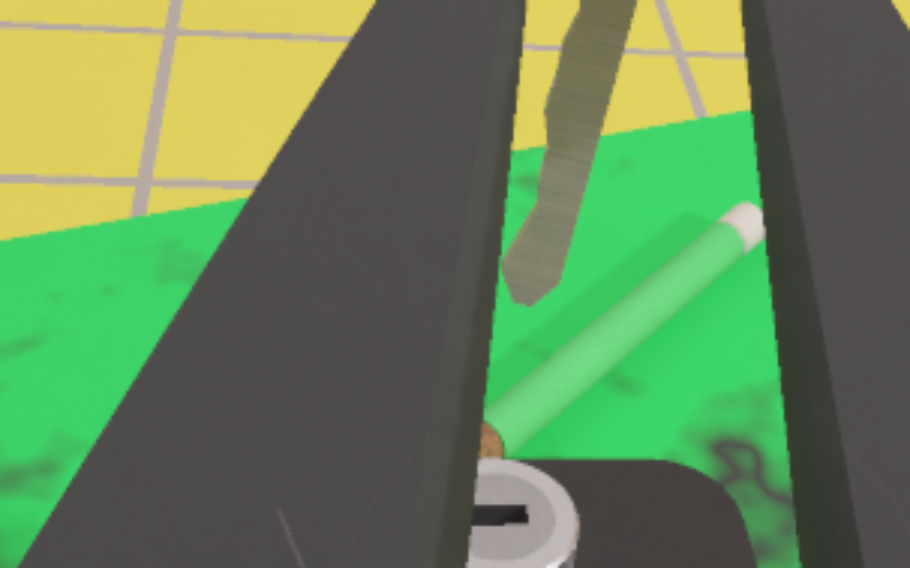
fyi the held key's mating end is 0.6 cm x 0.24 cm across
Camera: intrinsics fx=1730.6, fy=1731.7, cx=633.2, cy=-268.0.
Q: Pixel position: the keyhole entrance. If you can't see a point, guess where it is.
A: [497, 515]

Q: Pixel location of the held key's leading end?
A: [522, 298]

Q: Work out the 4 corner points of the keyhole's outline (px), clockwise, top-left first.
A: [466, 506], [526, 505], [529, 525], [468, 526]

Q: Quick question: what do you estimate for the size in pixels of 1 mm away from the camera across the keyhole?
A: 7.3

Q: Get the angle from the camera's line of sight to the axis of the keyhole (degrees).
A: 47.0°

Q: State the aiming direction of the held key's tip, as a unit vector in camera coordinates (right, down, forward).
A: [-0.26, 0.95, 0.17]

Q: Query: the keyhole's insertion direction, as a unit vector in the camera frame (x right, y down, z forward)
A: [-0.14, 0.94, 0.31]

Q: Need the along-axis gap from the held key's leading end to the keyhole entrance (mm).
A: 26 mm

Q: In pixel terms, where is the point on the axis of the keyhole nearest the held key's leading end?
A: [527, 302]

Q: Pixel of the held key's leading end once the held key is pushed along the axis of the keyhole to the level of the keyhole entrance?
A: [492, 512]

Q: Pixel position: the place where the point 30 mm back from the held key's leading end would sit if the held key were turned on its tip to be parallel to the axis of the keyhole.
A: [560, 28]

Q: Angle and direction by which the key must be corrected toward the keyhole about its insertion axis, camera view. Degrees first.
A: 9.3° counterclockwise

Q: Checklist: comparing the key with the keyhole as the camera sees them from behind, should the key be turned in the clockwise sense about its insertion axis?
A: No

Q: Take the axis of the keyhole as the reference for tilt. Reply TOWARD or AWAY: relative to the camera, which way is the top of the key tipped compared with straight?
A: AWAY

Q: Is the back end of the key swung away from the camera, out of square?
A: Yes

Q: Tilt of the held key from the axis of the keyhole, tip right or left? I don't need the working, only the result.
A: left

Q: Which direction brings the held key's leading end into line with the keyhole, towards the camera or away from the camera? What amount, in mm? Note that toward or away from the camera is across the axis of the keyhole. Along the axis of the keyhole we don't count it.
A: 0 mm
